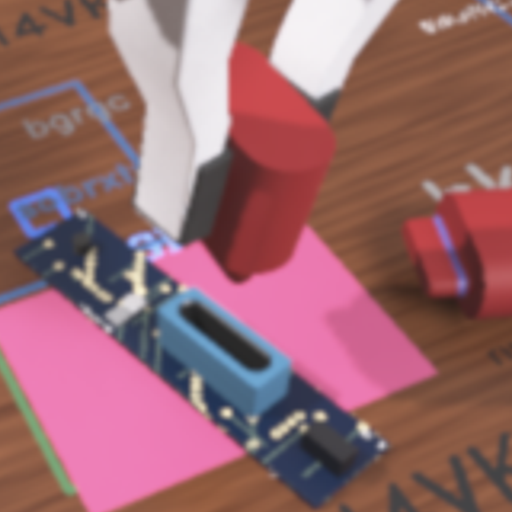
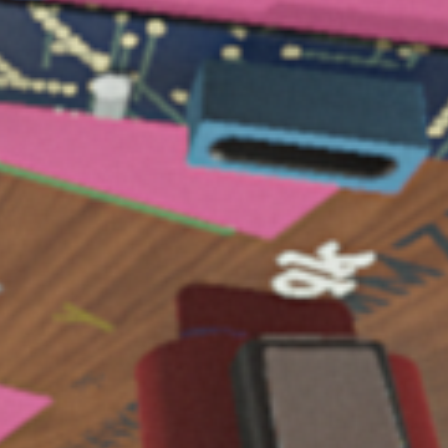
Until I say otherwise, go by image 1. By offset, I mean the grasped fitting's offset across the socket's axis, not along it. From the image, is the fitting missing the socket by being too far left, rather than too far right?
Yes
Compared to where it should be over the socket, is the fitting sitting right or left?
left
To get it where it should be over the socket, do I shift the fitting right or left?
right
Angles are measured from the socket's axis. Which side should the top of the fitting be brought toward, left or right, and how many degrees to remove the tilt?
Left, 8°
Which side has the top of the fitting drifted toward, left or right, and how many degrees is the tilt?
Right, 8°
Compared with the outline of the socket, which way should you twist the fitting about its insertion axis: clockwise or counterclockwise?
Twist it counterclockwise.
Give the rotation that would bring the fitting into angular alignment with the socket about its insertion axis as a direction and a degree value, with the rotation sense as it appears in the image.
anticlockwise 13 deg
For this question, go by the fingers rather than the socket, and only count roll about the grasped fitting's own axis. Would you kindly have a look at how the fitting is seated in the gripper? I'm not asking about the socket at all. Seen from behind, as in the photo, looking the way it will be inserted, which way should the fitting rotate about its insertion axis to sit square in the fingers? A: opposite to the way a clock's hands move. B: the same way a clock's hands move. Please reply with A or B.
A
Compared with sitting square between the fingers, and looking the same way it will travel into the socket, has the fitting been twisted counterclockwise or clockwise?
clockwise
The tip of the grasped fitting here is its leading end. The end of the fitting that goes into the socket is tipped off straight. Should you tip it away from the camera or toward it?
toward
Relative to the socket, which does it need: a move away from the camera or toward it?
toward
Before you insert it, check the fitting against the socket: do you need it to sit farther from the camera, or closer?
Closer
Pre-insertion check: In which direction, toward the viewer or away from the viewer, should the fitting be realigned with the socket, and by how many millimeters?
Toward the viewer, 4.2 mm
